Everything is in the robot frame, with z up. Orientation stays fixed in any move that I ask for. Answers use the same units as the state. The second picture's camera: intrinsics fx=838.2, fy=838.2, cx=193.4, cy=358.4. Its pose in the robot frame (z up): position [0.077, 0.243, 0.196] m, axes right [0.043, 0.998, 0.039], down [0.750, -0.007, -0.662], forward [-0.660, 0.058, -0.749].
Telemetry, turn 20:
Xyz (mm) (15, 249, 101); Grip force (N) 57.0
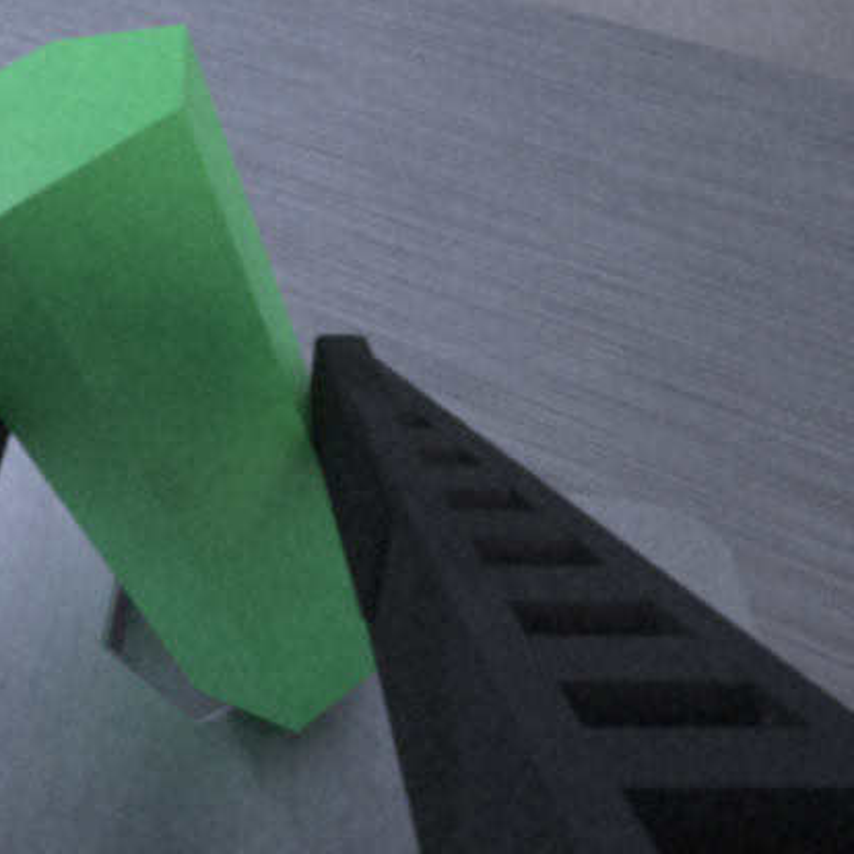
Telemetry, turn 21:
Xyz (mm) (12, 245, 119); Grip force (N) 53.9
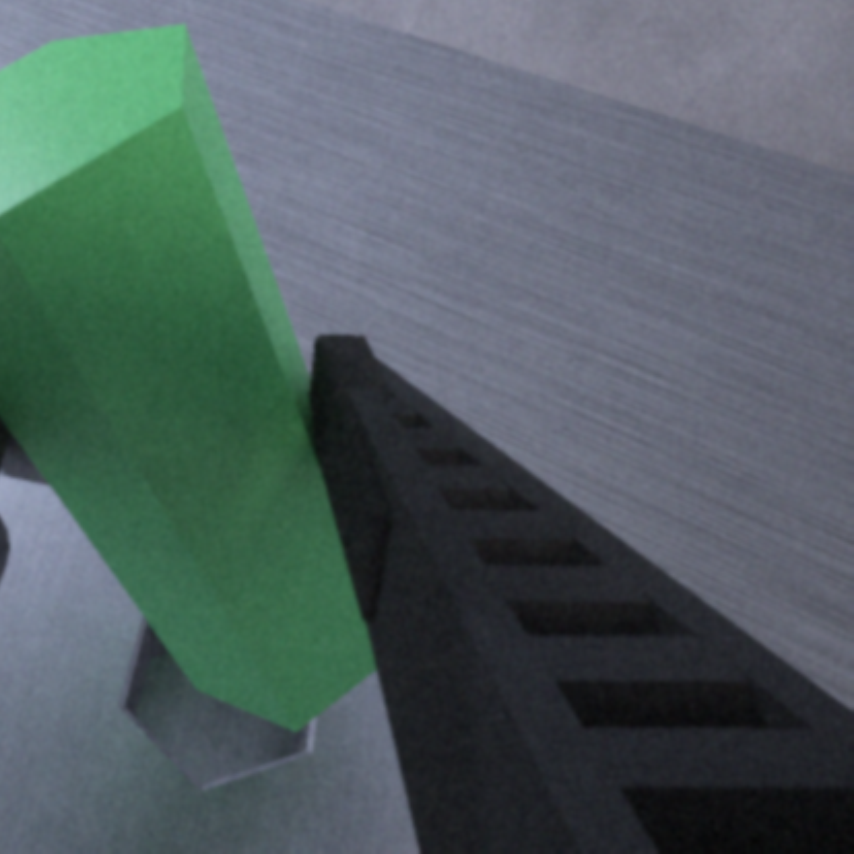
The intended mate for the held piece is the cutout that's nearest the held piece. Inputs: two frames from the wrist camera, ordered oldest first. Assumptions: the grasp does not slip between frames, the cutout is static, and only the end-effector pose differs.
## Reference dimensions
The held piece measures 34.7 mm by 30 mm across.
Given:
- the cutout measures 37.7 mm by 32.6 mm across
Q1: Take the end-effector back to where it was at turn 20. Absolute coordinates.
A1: (15, 249, 101)

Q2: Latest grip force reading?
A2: 53.9 N

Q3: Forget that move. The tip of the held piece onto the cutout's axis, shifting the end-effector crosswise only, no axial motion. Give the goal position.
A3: (10, 237, 119)

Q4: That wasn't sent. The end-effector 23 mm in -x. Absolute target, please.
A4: (-11, 245, 119)
